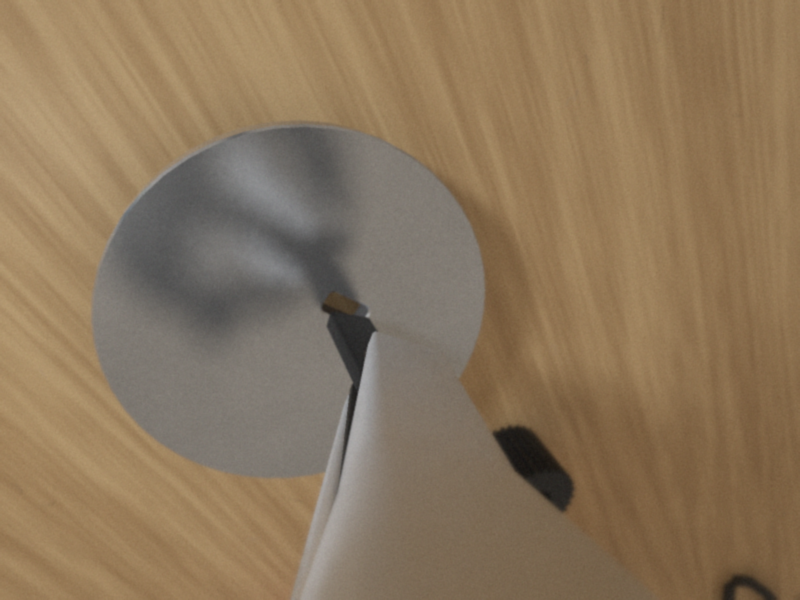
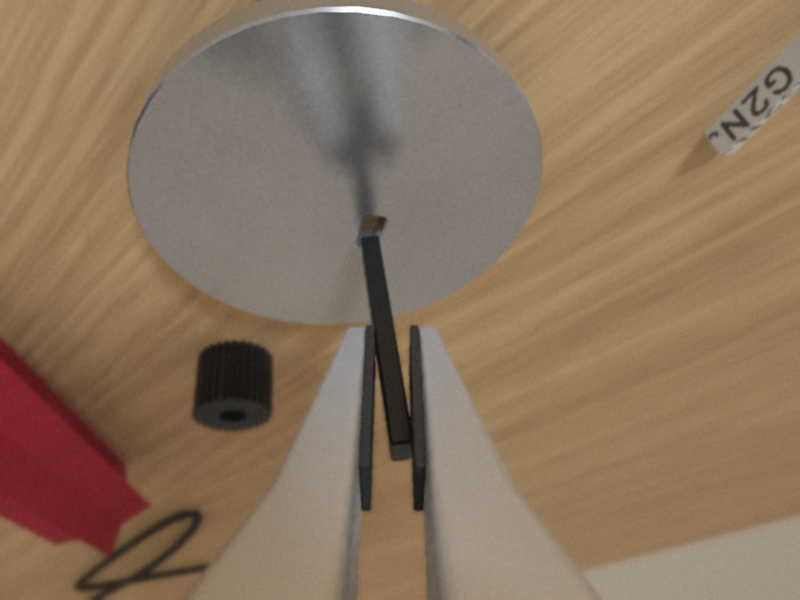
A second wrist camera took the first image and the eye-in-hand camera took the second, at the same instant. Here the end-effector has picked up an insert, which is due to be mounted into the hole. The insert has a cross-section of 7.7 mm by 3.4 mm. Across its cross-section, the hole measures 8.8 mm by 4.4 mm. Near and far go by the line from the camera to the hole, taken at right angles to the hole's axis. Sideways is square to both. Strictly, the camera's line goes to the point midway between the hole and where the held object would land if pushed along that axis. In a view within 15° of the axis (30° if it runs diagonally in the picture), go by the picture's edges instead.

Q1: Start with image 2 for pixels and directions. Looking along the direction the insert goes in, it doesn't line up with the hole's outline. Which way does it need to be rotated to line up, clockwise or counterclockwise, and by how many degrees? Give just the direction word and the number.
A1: clockwise 14.6
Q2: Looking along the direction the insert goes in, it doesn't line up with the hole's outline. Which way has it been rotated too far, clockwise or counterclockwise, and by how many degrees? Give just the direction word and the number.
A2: counterclockwise 14.6
